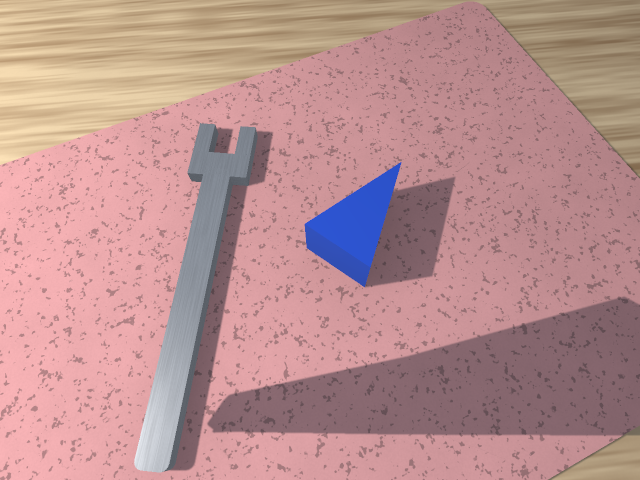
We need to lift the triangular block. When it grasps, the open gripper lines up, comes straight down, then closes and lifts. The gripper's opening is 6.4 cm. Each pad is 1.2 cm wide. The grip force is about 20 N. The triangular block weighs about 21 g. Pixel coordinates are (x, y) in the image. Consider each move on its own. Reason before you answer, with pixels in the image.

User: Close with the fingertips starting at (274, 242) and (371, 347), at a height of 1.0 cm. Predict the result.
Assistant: Way in: clear.
Between the pads: nothing. They close 0.6 cm to the side of it.
Answer: The fingers miss it, and close on air.

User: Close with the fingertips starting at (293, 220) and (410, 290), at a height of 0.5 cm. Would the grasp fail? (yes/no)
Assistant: Way in: clear.
The fingers overlap it by 2.1 cm from their tips.
Width at the pads: 3.2 cm
Once gripped, the pads press on it about 20° from head-on.
Weight: about 21 g
Center of mass: (357, 228), 1.0 cm horizontally from the middle of where it's gripped
The pads can hold that.
Answer: no
